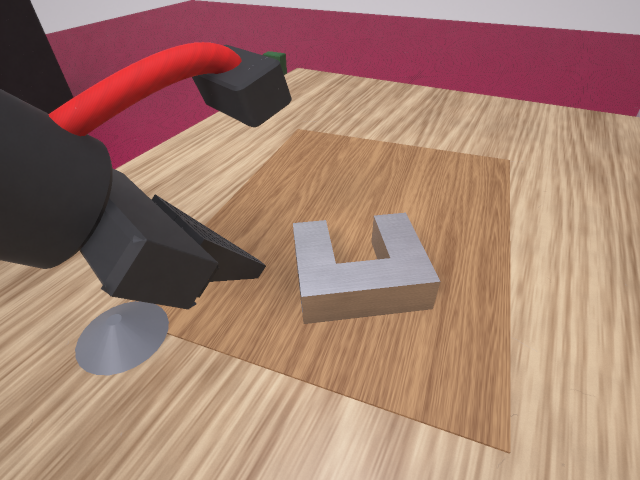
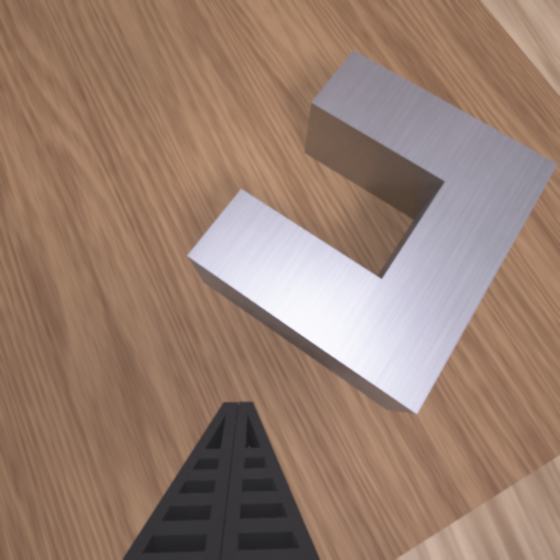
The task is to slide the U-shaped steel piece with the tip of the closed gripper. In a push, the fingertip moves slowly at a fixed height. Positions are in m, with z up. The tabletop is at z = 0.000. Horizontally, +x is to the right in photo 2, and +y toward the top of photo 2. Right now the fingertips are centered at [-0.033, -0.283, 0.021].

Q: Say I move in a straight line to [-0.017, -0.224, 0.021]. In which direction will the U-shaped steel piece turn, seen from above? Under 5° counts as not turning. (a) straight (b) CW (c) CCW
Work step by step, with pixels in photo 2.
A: The push goes from [239, 416] to [287, 240].
In photo 2, it goes mostly up.
The center of mass is at [382, 234]. Projected to the push's height, it's at [386, 228].
The push's line passes left of the center of mass.
Pushing up, left of the center of mass, turns it clockwise.
Answer: b

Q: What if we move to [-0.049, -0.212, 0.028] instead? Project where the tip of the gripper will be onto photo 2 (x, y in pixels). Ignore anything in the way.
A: [195, 199]

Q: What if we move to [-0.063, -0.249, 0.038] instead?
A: [133, 299]
